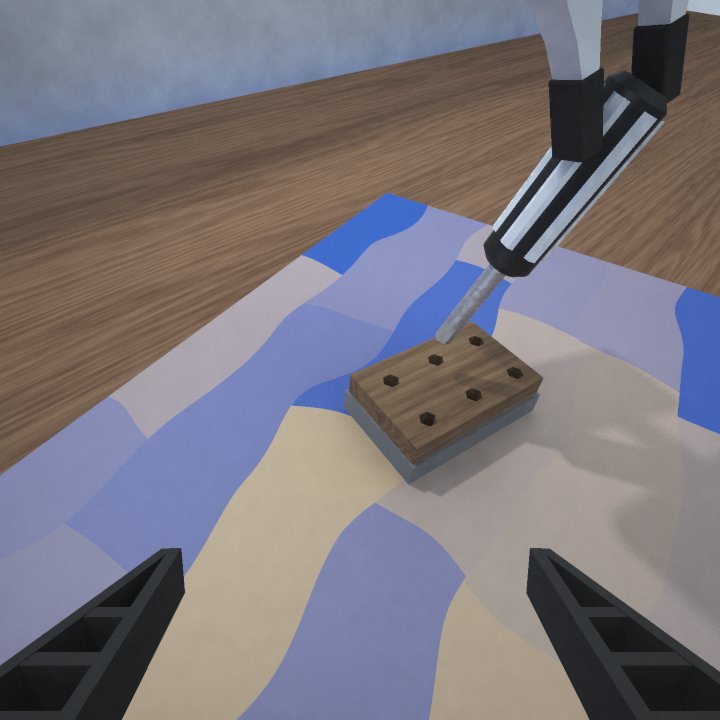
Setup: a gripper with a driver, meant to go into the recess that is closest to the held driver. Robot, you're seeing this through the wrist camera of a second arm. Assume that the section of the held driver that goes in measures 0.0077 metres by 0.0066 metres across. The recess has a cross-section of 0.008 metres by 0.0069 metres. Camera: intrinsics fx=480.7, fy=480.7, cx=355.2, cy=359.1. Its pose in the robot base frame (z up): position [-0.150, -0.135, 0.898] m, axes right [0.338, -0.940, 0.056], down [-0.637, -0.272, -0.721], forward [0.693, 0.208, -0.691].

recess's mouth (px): [435, 359]
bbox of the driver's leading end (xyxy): [435, 334, 447, 344]
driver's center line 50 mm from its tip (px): [515, 247]
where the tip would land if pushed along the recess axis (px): [434, 369]

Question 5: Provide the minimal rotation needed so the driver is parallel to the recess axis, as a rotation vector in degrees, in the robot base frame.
[-21, -7, 0]

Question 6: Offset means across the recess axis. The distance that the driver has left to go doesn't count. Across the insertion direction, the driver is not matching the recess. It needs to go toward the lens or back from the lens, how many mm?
Back from the lens, 7 mm.

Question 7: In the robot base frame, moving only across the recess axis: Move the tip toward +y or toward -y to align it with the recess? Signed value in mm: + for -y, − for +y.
-1

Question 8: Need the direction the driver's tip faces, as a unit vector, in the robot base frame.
[-0.11, 0.35, -0.93]

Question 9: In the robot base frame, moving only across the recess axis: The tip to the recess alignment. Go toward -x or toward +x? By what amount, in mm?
+x, 7 mm

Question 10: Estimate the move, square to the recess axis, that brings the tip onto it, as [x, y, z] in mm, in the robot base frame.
[6.5, 0.9, 0.0]

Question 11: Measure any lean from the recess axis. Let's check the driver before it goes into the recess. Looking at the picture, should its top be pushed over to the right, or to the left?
Left

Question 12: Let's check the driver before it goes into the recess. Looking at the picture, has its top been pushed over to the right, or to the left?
Right
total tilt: 22°
